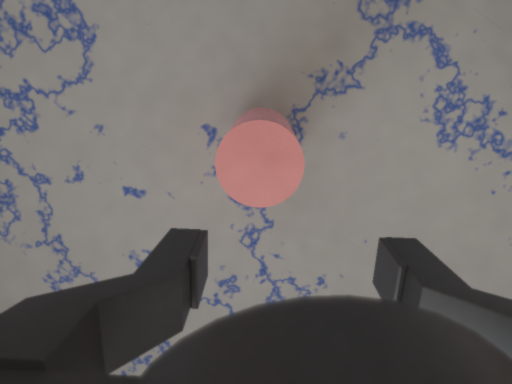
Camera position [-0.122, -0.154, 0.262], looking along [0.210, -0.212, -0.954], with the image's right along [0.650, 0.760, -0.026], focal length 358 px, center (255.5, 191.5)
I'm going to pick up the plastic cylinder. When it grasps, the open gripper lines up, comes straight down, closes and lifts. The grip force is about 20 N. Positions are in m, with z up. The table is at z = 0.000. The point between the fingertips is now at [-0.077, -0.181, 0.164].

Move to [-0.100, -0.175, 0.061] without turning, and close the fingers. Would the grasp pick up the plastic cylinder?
Yes

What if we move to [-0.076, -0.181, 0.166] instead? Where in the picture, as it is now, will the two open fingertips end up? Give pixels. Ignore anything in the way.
[210, 260] and [380, 267]

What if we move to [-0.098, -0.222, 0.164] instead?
[71, 281] and [230, 288]
